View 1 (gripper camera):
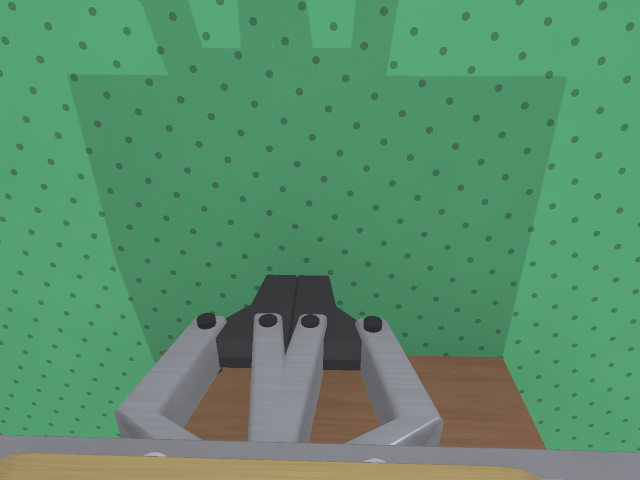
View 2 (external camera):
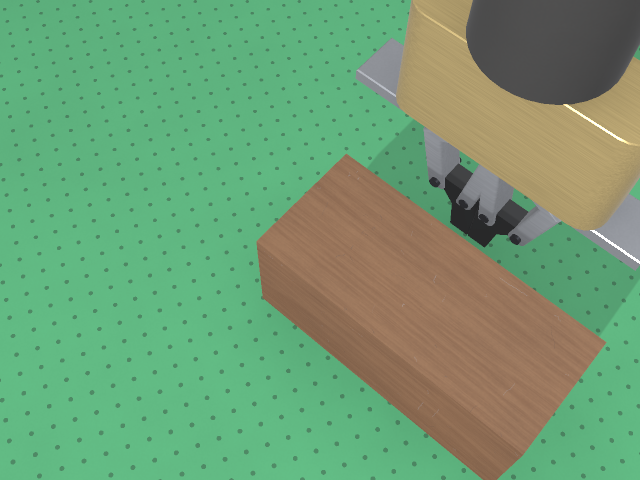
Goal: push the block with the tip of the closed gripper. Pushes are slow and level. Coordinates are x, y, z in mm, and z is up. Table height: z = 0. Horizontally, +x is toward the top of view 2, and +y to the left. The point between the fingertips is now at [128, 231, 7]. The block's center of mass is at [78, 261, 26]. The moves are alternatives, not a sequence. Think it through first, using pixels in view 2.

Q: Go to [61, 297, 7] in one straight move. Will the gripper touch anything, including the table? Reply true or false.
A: Path of the gripper's tip: [473, 227] to [323, 375]
Height above the table: 7 mm to 7 mm
After 24 mm, a finger hits the block at [441, 255].
Answer: true

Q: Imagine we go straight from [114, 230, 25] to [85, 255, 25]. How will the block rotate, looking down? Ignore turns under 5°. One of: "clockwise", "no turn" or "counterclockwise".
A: Center of mass: [417, 317]
Path: [489, 236] to [431, 302]
The line of the push goes through the center of mass.
That leaves almost no lever to turn it.
Answer: no turn
